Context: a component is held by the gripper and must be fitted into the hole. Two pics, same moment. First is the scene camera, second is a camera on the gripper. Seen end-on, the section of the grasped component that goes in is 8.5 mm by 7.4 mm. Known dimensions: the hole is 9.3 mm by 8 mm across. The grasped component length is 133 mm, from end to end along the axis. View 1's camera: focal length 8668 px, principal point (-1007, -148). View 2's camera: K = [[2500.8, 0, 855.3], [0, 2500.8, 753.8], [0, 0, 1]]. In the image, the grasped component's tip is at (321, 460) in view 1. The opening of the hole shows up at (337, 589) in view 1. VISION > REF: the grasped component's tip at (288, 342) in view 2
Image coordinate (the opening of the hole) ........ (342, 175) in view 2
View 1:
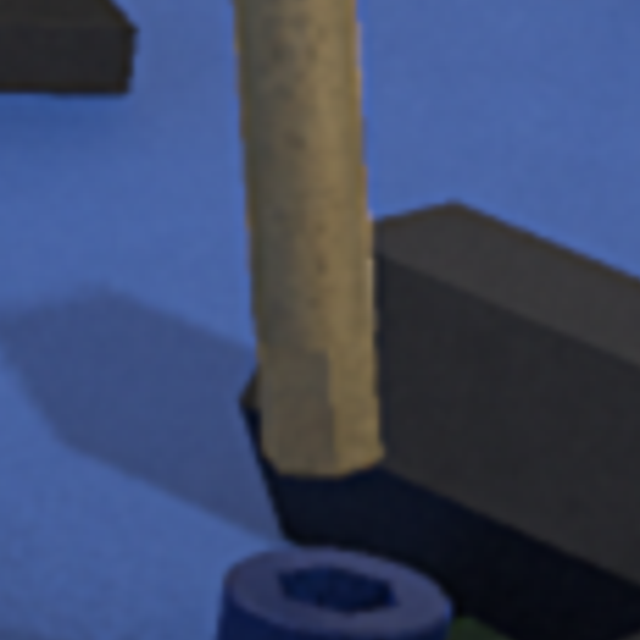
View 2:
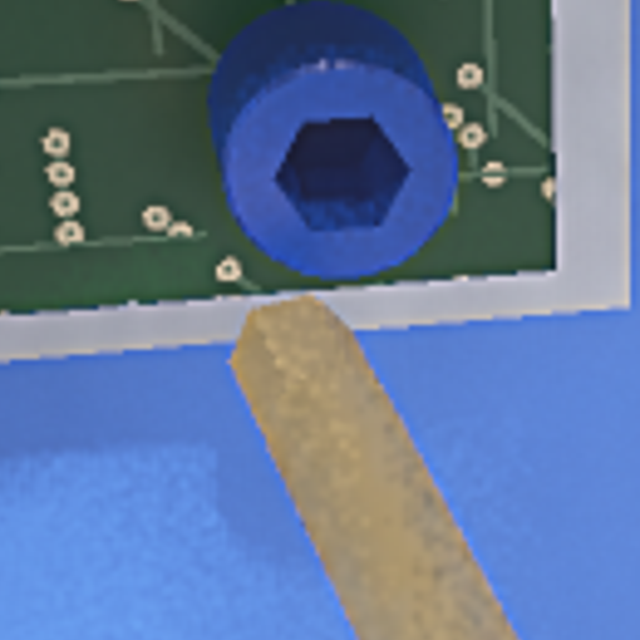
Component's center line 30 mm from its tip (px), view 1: (297, 61)
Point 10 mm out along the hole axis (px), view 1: (355, 457)
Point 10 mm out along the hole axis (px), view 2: (363, 239)
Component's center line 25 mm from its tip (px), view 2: (399, 562)
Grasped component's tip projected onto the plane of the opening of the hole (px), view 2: (279, 305)
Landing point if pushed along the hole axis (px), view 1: (312, 532)
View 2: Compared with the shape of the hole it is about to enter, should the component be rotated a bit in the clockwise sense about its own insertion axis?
Yes
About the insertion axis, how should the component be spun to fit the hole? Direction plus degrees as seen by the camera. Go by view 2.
CW 6°
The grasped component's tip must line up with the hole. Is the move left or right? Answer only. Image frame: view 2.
Right
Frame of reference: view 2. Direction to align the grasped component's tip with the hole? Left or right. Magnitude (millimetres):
Right, 6.5 mm
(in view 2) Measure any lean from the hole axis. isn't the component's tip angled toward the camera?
yes
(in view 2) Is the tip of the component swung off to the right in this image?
No.
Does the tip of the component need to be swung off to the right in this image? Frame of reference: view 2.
Yes.
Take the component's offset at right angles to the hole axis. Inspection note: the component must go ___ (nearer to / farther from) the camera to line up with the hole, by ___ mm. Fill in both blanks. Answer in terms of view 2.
Nearer to, 8.3 mm
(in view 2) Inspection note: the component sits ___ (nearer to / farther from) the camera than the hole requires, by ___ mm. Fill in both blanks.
Farther from, 8.3 mm
